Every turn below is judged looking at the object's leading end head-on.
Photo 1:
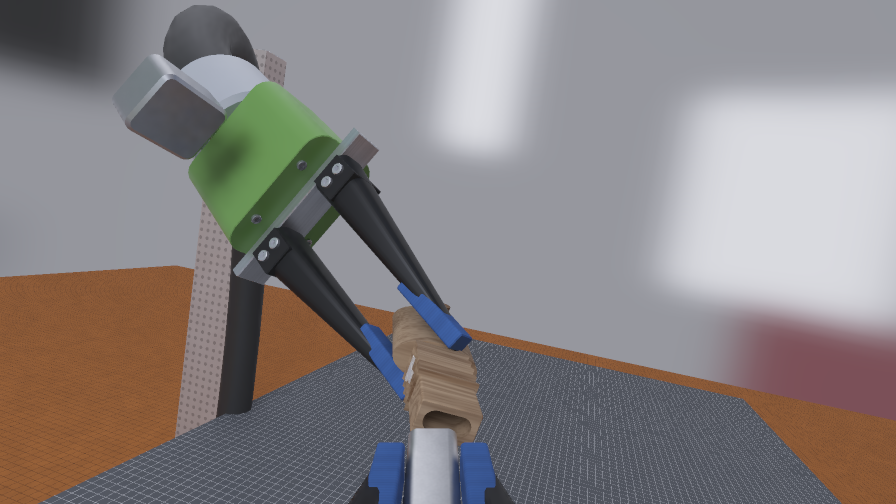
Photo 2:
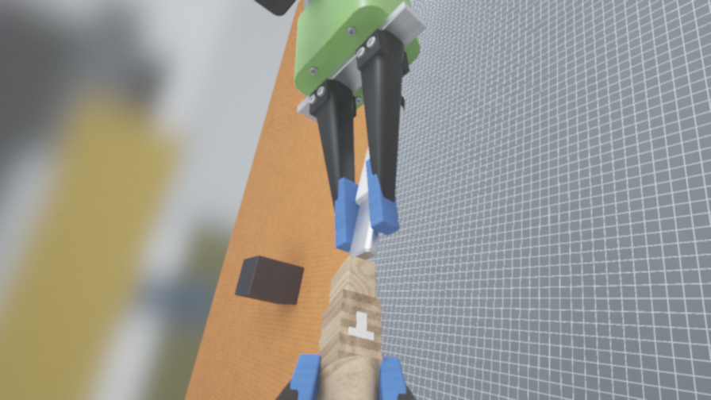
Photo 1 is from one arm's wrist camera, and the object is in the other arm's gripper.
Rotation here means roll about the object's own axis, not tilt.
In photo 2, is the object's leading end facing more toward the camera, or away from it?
away
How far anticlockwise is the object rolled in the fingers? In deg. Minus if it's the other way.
22
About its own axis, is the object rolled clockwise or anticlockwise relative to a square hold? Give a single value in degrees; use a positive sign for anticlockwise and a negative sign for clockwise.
22
